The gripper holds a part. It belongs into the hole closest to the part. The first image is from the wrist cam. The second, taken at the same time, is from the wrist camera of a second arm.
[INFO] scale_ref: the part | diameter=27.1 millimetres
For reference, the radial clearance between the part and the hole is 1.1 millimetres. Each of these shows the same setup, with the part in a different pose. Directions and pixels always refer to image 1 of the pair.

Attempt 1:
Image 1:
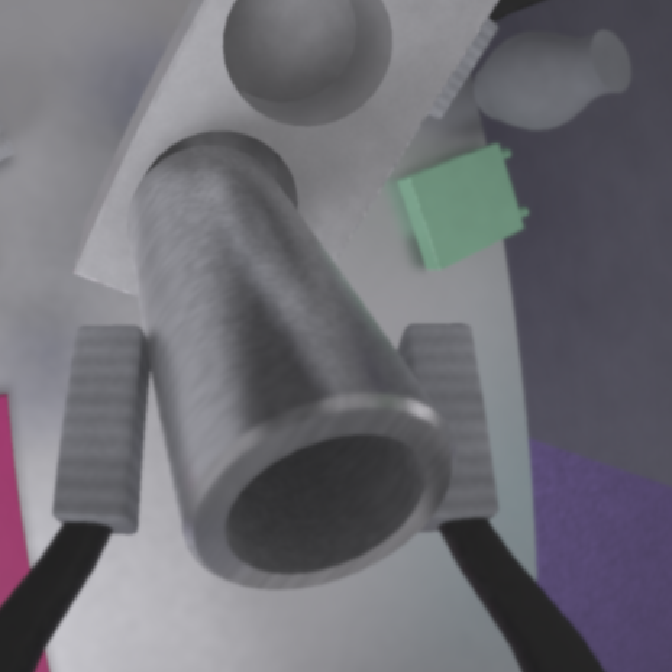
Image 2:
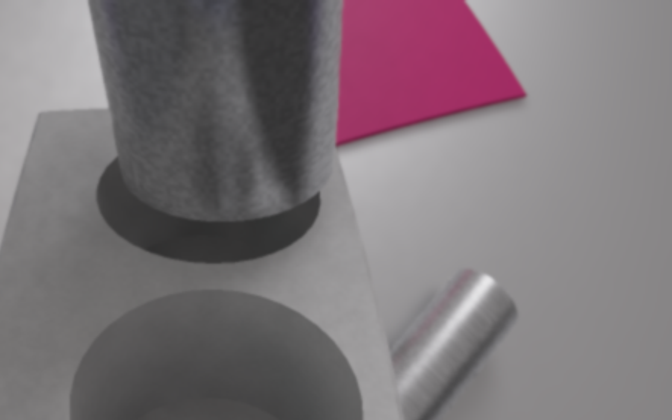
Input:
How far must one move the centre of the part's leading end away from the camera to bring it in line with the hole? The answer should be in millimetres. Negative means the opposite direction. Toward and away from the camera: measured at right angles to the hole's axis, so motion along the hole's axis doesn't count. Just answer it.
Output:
+0.5
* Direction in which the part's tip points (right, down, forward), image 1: [-0.27, -0.57, 0.78]

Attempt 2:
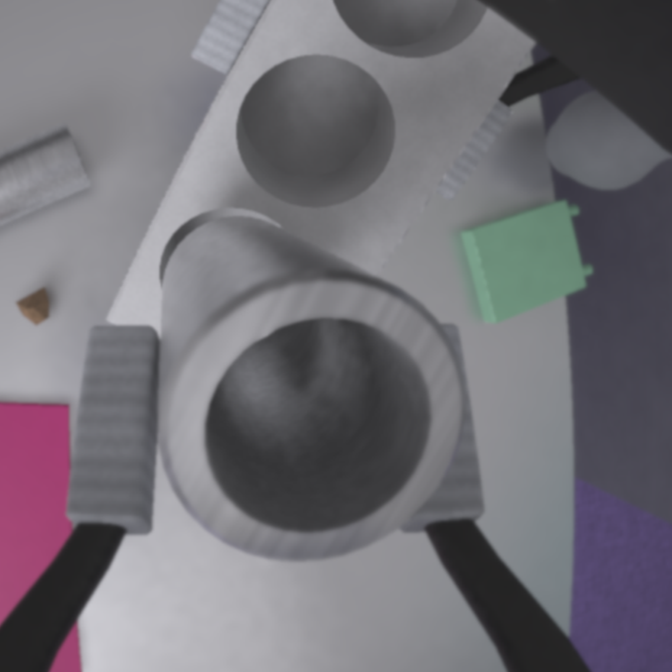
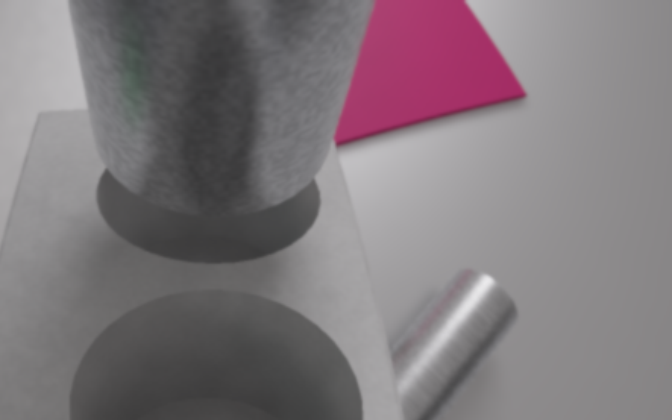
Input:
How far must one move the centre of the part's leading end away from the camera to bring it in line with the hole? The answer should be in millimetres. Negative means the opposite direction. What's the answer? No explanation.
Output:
+3.8
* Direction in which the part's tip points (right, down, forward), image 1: [-0.18, -0.26, 0.95]

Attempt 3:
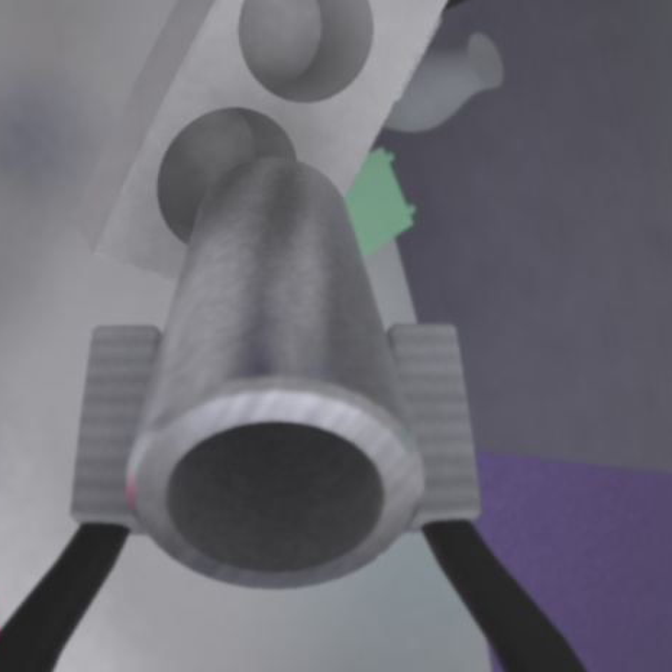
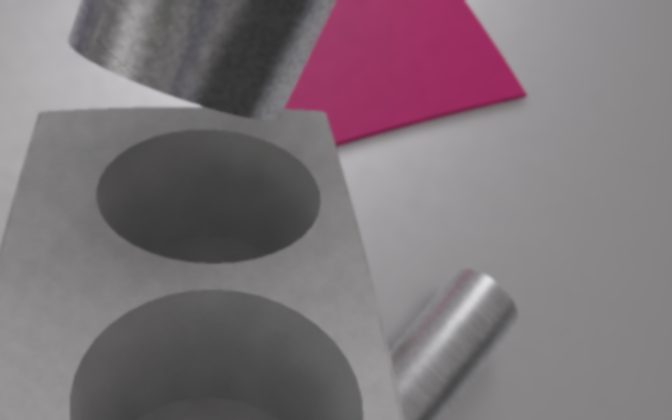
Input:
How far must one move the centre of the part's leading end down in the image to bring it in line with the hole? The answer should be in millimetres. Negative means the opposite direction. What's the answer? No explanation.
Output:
-5.4
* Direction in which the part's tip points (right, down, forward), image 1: [-0.02, -0.53, 0.85]

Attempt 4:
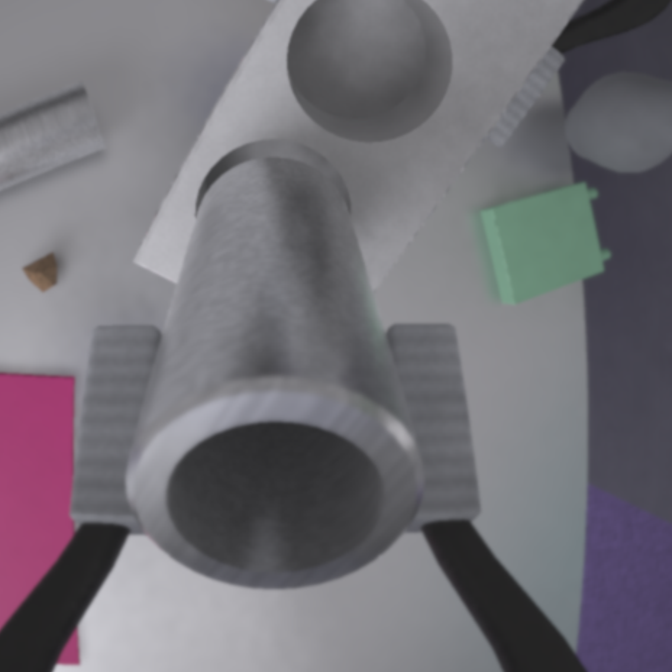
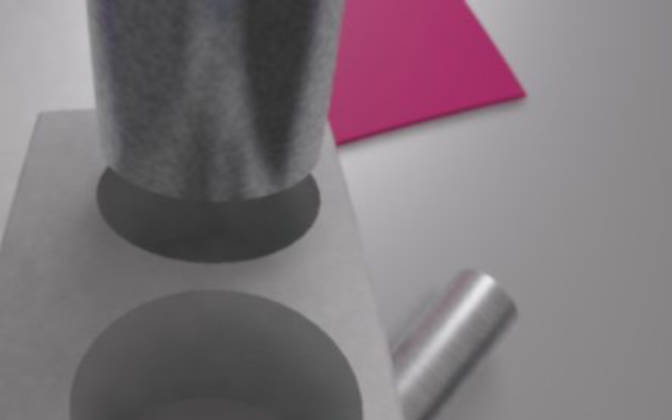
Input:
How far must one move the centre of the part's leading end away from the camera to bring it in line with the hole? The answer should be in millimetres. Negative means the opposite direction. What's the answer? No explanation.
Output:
0.0
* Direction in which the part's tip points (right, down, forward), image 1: [-0.02, -0.53, 0.85]

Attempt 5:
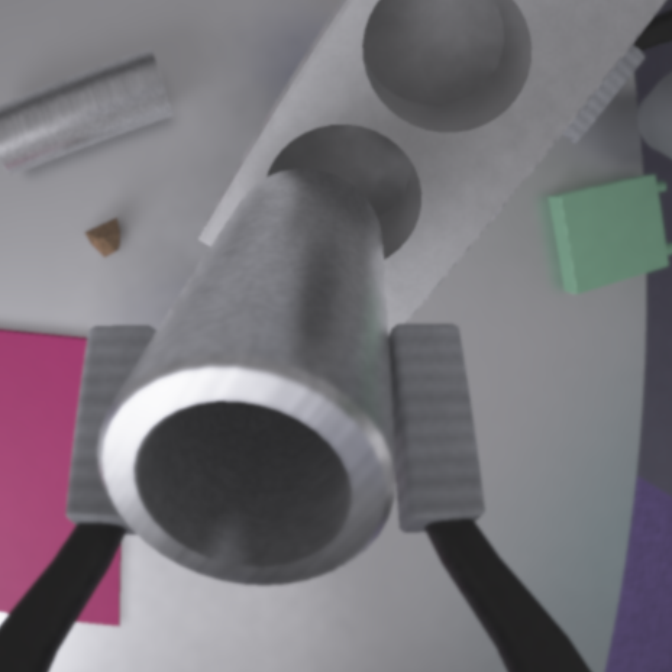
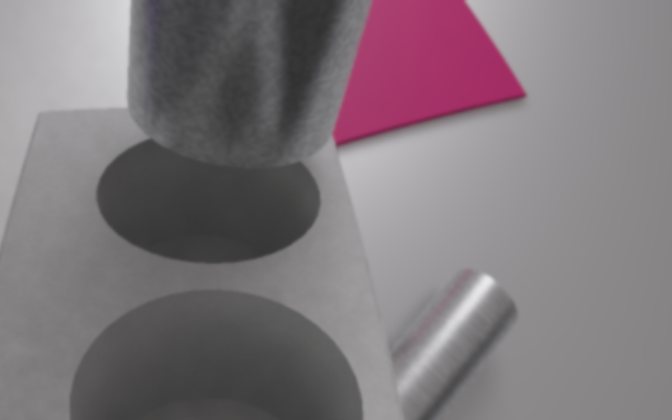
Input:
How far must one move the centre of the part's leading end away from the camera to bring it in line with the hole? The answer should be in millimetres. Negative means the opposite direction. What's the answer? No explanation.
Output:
-5.2
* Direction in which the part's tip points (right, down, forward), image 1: [0.11, -0.47, 0.87]
